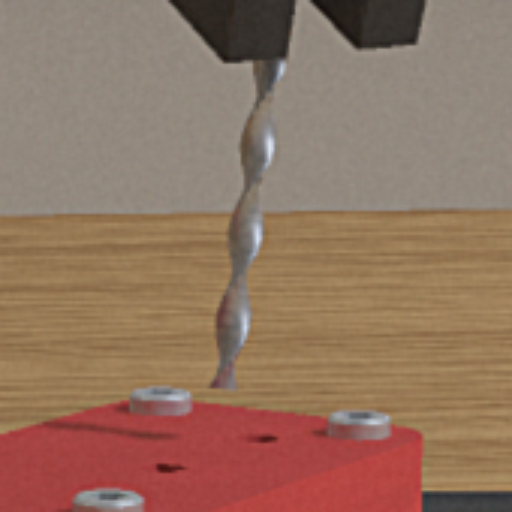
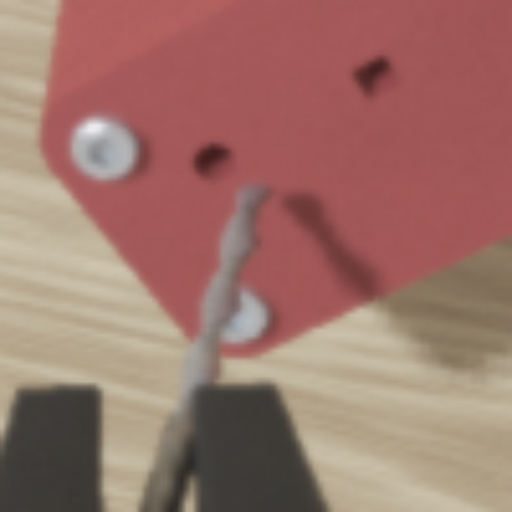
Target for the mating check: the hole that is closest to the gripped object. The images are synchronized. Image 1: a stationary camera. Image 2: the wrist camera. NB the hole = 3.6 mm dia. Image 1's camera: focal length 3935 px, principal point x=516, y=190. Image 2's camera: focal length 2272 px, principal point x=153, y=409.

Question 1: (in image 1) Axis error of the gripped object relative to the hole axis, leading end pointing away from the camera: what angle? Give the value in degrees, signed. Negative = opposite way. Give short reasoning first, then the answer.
If it were straight, the gripped object would be seen about 80° from end-on
It's seen about 87° from end-on
Its tail end leans 87 - 80 = 7° farther from the camera, so its leading end points closer to the camera
Answer: -7
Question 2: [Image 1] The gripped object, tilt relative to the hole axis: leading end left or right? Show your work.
Leading end at x=223, y=389
20 mm back along its center line: x=256, y=155
If it were straight, that would be at x=227, y=154
The difference has a component of 29.2 px right
At about 11.86 px/mm, that's 29.2 / 11.86 = 2.5 mm
Its tail end leans asin(2.5 / 20) = 7° that way, so its leading end points left
Answer: Left
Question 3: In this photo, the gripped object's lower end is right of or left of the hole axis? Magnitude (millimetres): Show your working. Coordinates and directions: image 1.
Leading end at x=223, y=389, hole at x=257, y=438
Gap along the axis ≈ 4.6 mm
Pushed straight in, it lands at x=222, y=442
Its miss has a component of 34.9 px left
Scale that way ≈ 11.76 px/mm
Offset = 34.9 / 11.76 = 3.0 mm
Answer: Left, 3.0 mm
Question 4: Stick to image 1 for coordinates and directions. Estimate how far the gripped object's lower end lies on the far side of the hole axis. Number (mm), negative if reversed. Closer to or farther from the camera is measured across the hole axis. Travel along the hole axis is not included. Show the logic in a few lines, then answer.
Image 1: leading end at x=223, y=389, hole at x=257, y=438
Image 2: leading end at x=256, y=191, hole at x=214, y=162
Let g be the gap along the axis, d the offset away from image 1's camera, and s the offset to the right in image 1
s ≈ -3.0 mm
In image 1 it looks 4.2 mm out along the axis: 0.98 g + 0.19 d = 4.2
In image 2 it looks 2.1 mm out along the axis: 0.55 g + 0.76 d - 0.35 s = 2.1
Solving: g = 4.7 mm, d = -2.0 mm
Answer: -2.0
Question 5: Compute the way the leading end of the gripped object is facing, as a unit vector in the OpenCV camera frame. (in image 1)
[-0.14, 0.99, -0.01]
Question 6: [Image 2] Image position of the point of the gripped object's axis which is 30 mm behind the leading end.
x=180, y=445
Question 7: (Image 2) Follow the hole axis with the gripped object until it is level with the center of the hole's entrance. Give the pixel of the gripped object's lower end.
x=257, y=159
